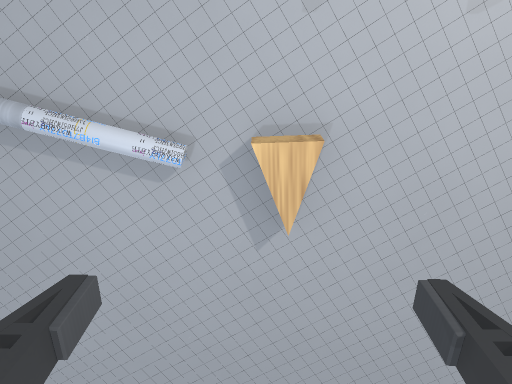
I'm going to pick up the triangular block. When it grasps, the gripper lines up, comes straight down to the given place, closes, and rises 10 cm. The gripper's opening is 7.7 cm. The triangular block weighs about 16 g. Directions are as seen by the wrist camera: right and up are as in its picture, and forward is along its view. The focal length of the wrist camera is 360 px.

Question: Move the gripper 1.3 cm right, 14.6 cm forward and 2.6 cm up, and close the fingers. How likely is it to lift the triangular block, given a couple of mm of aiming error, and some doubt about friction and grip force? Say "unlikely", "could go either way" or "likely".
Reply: could go either way
